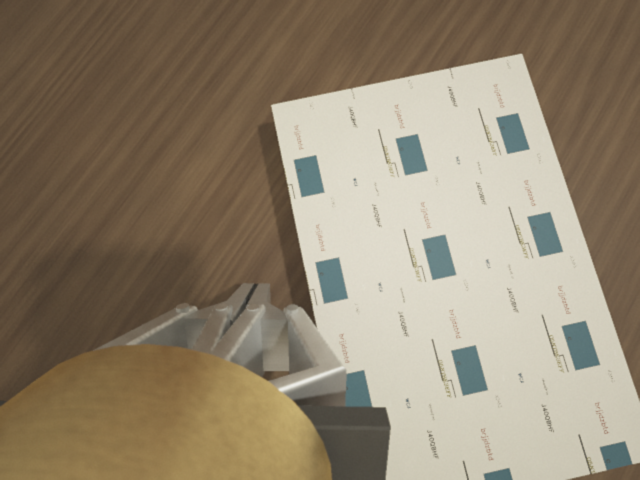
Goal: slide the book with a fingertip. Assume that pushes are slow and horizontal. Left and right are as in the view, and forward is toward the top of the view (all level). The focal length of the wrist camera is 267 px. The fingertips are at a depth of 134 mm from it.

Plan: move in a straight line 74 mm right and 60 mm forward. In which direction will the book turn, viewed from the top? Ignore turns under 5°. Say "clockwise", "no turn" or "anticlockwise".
clockwise

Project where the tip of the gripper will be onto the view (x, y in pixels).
[401, 188]

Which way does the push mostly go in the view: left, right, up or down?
right

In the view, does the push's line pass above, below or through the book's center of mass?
Above it

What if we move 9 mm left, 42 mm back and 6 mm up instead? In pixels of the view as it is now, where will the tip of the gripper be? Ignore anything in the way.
[232, 399]

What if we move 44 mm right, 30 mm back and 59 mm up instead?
[367, 448]

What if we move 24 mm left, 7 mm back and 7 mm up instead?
[202, 320]

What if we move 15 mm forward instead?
[258, 274]
